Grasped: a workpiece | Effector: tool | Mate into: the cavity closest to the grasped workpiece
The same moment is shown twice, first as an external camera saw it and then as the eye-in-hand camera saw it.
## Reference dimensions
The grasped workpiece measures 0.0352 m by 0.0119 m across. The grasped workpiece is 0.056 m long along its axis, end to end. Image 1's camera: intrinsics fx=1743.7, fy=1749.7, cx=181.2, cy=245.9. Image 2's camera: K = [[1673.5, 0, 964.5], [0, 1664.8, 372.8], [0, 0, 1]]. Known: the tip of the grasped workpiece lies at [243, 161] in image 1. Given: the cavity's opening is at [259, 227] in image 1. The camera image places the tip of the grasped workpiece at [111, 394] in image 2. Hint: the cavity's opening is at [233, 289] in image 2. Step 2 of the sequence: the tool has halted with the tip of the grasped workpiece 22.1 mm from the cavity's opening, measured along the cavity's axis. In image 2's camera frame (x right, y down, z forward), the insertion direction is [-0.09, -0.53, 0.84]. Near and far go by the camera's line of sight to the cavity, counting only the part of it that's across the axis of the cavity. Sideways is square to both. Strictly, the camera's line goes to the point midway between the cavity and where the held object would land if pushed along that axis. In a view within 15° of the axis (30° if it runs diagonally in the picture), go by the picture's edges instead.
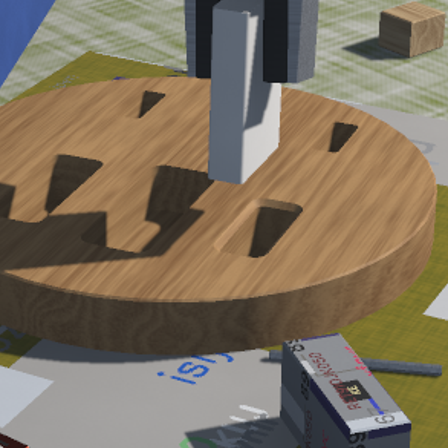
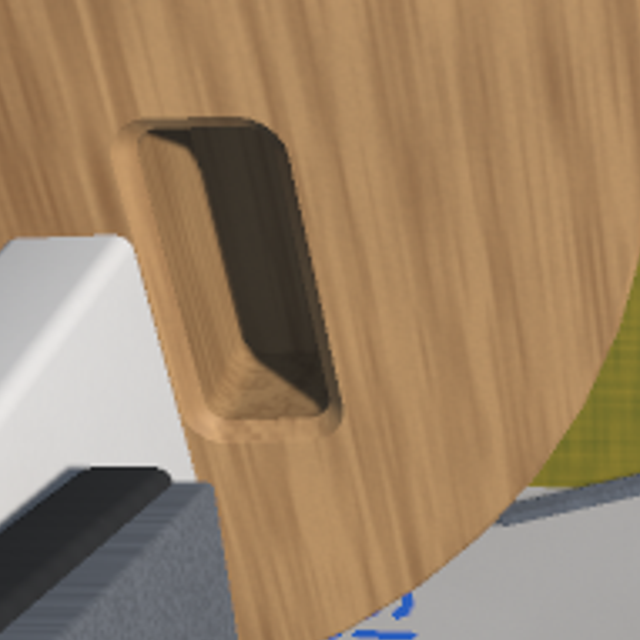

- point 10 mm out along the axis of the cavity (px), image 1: [259, 199]
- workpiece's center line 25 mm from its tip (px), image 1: [246, 88]
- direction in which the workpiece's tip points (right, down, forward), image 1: [-0.02, 0.90, 0.44]
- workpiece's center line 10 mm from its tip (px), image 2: [76, 448]
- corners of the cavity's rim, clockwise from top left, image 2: [124, 136], [264, 133], [330, 426], [204, 431]
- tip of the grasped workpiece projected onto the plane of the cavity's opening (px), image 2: [177, 288]
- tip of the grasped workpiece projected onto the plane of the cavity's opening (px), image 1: [242, 223]

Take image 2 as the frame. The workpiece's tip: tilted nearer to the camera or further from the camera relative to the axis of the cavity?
further

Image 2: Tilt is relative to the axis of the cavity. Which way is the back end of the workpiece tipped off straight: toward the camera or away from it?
The back end is tipped toward the camera.

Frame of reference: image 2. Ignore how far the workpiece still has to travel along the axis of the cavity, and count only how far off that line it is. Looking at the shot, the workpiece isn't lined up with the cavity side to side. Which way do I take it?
Right

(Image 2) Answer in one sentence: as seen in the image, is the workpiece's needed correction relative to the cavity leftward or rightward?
Its needed correction is rightward.

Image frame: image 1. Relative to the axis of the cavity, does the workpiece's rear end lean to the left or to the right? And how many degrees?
1° right

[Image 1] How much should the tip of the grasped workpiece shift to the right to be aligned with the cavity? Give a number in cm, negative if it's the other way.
+0.54

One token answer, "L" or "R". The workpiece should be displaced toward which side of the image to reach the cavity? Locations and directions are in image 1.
R
